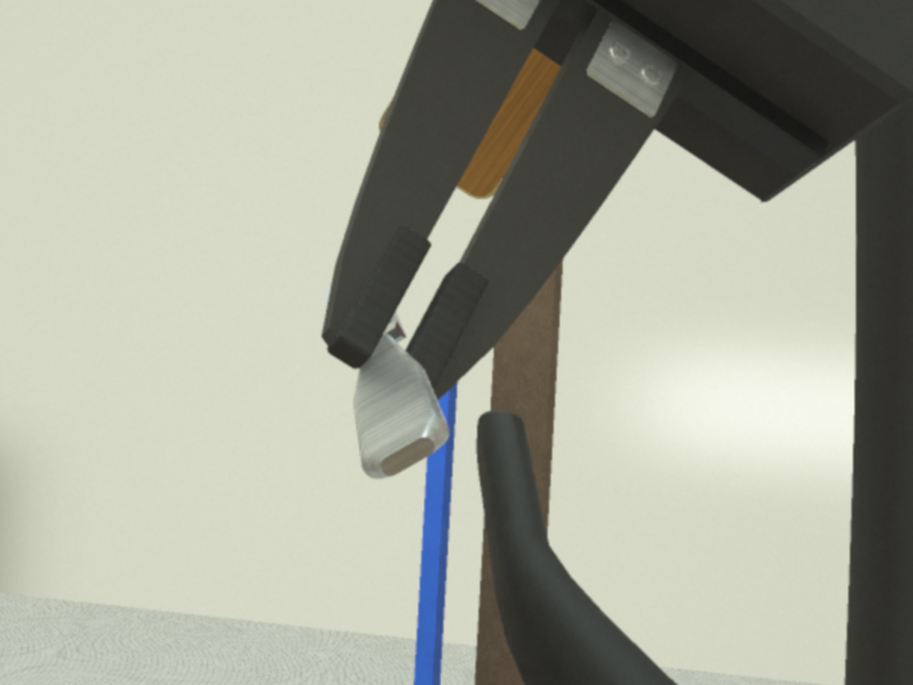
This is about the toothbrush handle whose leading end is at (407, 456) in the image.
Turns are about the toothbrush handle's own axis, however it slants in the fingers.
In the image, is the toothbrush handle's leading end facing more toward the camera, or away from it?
toward
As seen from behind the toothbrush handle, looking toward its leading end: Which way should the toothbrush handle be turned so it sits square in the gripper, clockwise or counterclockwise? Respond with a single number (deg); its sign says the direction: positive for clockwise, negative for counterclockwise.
27
